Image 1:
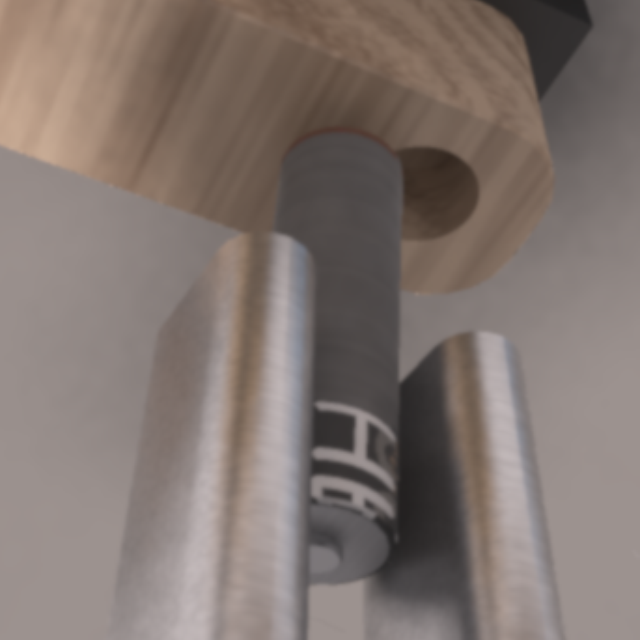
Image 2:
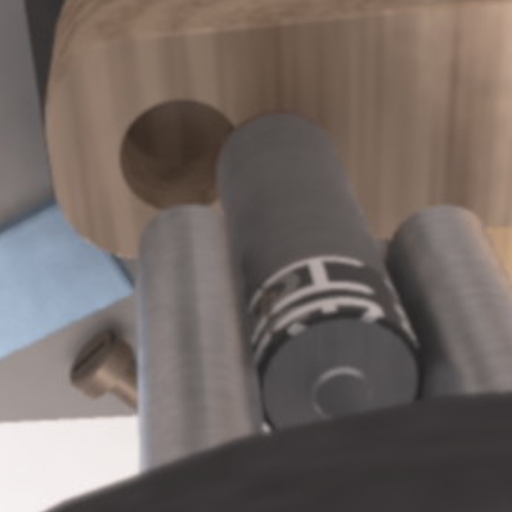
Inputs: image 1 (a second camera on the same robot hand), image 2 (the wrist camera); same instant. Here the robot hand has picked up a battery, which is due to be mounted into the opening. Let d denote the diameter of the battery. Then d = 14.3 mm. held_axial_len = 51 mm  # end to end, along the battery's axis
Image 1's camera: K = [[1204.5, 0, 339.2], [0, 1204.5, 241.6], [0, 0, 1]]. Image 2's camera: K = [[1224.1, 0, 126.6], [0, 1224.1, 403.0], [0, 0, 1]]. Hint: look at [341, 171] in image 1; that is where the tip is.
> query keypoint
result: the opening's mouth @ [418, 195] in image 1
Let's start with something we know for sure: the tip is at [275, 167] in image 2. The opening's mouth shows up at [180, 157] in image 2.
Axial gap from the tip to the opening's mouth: 2.9 mm
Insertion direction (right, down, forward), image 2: [0.00, -0.59, 0.80]
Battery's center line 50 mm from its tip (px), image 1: [315, 546]
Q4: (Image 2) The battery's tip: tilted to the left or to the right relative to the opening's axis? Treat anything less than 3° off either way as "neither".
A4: neither
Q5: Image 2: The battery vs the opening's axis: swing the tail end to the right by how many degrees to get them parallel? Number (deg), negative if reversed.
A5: -1
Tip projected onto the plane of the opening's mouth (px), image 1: [341, 157]
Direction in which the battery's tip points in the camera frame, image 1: [0.05, -0.70, 0.71]
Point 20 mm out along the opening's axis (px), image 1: [428, 308]
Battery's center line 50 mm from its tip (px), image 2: [339, 387]
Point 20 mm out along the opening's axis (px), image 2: [186, 238]
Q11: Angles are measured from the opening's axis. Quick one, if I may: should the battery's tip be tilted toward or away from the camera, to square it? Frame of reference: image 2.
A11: Toward
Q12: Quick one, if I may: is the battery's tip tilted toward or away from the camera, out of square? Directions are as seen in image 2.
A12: Away
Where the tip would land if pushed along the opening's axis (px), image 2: [273, 157]
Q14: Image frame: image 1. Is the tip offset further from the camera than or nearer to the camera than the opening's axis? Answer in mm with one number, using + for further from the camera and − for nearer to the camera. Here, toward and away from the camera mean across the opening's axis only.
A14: -6.3
